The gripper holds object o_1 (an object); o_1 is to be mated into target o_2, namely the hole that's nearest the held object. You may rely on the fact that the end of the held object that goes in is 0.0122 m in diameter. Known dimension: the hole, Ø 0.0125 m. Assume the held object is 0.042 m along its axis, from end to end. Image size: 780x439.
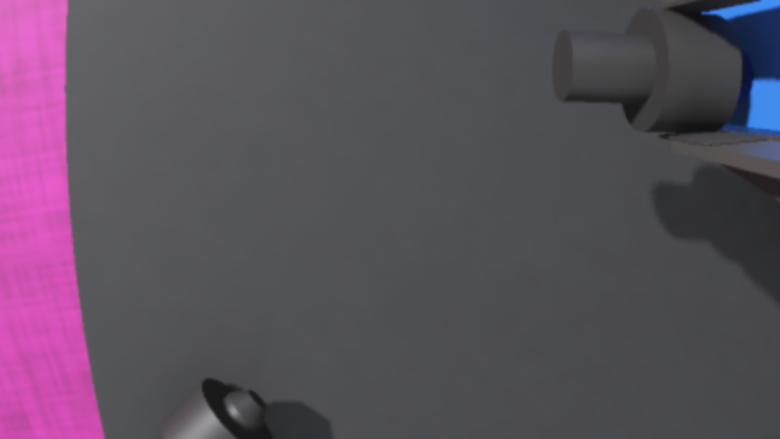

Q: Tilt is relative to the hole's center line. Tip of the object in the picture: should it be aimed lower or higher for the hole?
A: higher
